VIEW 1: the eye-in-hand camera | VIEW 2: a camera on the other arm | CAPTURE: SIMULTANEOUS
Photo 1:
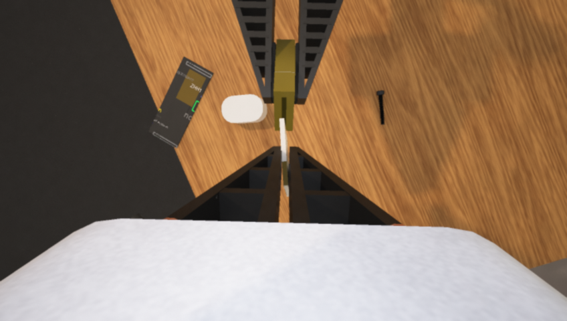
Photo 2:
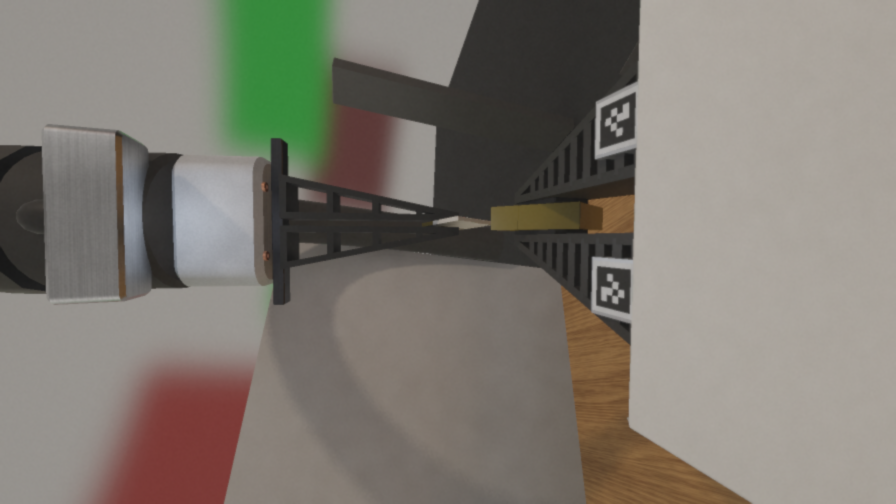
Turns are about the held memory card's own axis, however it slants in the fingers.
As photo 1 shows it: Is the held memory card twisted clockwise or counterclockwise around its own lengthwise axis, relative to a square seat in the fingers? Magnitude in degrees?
Counterclockwise, 4°

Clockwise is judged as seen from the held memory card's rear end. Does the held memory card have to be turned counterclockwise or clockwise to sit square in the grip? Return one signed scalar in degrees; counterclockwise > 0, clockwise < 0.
-4
